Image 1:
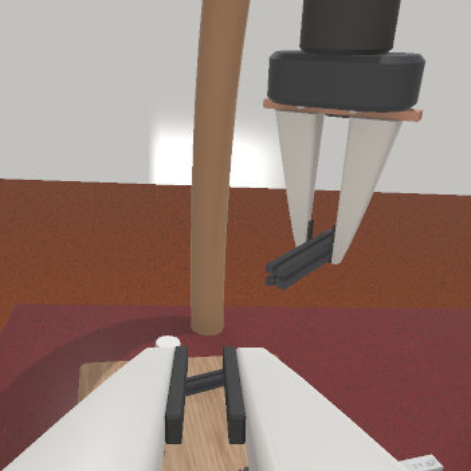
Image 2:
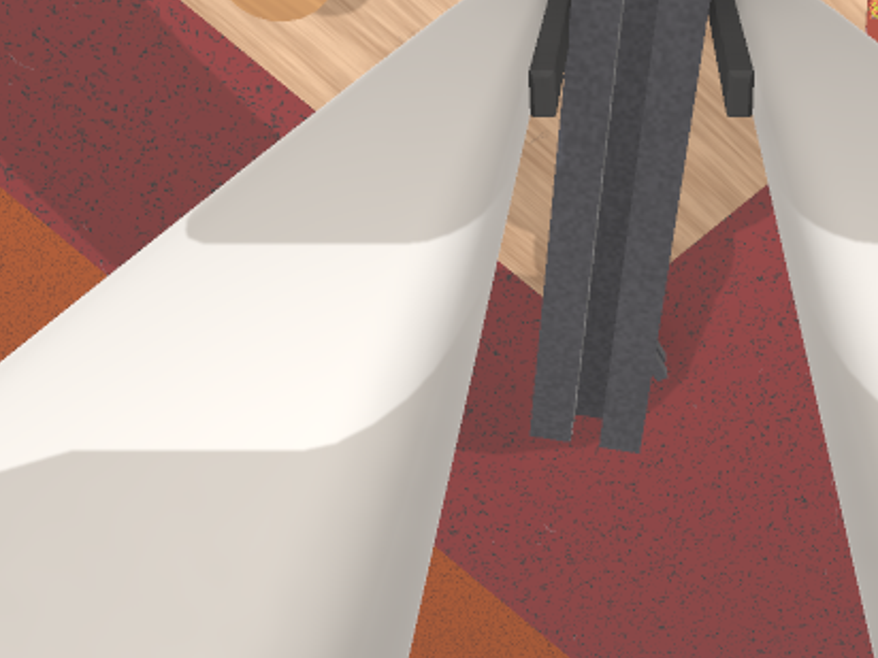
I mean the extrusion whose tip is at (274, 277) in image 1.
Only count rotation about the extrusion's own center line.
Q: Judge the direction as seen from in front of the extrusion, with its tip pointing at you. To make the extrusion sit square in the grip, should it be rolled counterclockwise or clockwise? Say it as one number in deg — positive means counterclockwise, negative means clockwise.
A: -5
